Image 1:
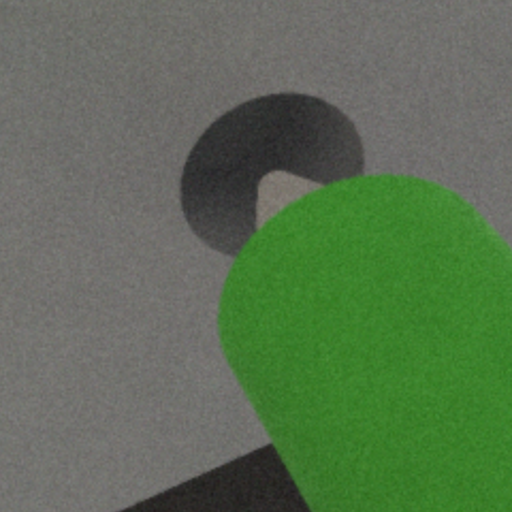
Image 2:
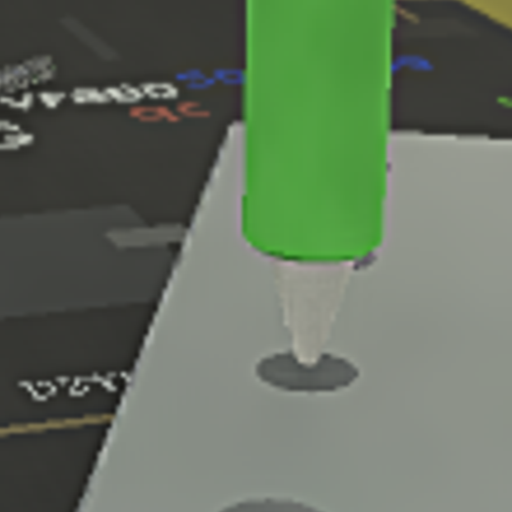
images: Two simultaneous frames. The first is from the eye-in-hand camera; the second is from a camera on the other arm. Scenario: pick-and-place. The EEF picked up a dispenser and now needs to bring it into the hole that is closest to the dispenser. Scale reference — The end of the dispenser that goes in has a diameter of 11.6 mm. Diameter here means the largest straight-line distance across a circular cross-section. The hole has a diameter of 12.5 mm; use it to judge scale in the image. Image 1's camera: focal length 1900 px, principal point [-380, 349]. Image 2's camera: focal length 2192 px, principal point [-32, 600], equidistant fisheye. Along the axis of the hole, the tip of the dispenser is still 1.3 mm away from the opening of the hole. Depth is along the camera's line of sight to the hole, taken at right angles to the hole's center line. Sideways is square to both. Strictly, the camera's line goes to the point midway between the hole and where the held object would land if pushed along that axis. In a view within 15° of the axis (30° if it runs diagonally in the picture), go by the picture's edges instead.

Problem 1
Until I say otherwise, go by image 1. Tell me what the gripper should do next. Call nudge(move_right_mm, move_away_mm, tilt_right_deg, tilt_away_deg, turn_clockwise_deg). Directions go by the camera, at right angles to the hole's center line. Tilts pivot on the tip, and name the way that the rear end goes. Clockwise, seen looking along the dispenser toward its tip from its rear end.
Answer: nudge(0.1, 0.1, 1, 0, 0)
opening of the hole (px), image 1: [271, 178]
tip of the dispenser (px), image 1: [275, 186]
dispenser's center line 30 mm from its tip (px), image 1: [445, 421]
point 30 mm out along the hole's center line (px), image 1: [446, 407]
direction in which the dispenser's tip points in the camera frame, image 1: [-0.01, -0.50, 0.87]
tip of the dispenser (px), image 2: [307, 361]
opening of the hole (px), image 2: [306, 371]
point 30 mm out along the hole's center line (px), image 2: [314, 135]
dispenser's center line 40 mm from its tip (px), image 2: [318, 40]
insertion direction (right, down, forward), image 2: [0.03, 0.87, 0.49]
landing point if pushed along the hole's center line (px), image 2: [307, 370]
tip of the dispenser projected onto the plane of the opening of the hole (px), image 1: [269, 178]
